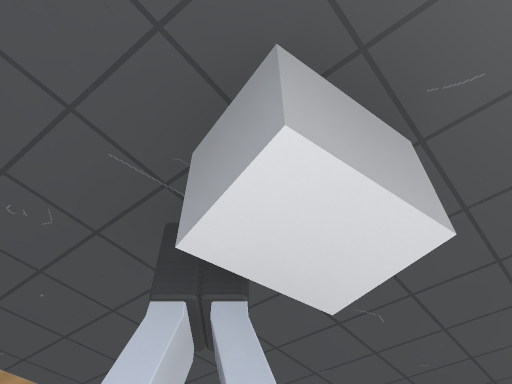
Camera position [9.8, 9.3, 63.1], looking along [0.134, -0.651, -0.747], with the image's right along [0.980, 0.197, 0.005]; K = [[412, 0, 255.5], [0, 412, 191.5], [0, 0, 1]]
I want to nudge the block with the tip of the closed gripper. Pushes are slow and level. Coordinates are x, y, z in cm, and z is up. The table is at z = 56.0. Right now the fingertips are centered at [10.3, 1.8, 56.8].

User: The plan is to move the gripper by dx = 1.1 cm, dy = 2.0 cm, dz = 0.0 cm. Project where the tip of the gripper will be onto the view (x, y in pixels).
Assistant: [272, 197]

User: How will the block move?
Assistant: It slides along with almost no turn.

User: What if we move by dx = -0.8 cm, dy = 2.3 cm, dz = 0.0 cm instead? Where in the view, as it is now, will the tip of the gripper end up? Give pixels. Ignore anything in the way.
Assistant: [184, 171]

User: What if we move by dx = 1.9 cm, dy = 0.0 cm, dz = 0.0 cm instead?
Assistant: [289, 260]
